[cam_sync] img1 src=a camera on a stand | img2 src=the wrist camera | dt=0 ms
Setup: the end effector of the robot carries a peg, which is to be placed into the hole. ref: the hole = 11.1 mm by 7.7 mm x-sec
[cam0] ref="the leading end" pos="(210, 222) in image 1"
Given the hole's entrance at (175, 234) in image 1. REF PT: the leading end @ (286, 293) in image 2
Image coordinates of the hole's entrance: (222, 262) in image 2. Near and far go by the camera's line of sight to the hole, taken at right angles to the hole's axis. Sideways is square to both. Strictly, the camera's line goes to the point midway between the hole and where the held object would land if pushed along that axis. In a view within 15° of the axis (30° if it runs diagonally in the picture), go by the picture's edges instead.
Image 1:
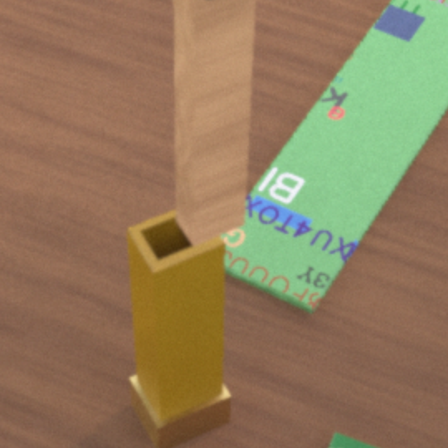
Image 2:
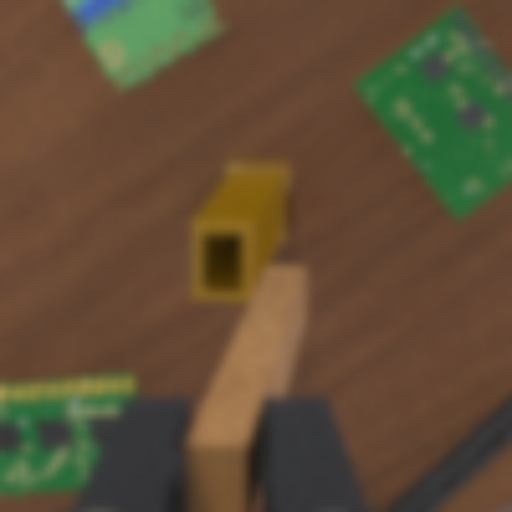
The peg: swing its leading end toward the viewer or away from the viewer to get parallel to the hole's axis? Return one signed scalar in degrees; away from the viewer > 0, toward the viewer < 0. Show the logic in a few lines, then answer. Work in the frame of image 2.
Leading end at (286, 293)
50 mm back along its center line: (249, 397)
If it were straight, that would be at (248, 401)
The difference has a component of 3.6 px toward the viewer
At about 7.21 px/mm, that's 3.6 / 7.21 = 0.5 mm
Its rear end leans asin(0.5 / 50) = 1° that way, so its leading end points away from the viewer
Final answer: -1
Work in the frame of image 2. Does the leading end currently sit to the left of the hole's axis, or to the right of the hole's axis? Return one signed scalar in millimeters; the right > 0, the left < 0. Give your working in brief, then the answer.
Leading end at (286, 293), hole at (222, 262)
Gap along the axis ≈ 19.1 mm
Pushed straight in, it lands at (296, 265)
Its miss has a component of 68.1 px to the right
Scale that way ≈ 5.45 px/mm
Offset = 68.1 / 5.45 = 12.5 mm
Final answer: 12.5
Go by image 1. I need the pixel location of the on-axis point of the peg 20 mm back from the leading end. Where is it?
(211, 145)
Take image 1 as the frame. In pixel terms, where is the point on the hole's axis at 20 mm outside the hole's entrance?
(173, 165)
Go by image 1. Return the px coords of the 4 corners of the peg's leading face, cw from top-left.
(175, 220), (226, 199), (244, 225), (193, 246)
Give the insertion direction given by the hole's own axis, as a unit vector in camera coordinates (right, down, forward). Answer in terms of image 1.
[0.04, 0.62, 0.78]
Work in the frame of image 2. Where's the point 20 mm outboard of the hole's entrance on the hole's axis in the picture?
(204, 291)
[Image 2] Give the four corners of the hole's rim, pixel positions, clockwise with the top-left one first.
(201, 231), (243, 233), (242, 292), (201, 290)
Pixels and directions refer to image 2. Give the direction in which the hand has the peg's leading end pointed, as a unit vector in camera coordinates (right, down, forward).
[0.12, -0.19, 0.97]
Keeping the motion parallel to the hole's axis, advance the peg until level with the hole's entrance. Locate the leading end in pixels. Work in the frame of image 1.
(210, 287)
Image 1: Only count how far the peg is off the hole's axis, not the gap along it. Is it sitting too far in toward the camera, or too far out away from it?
Too far in toward the camera
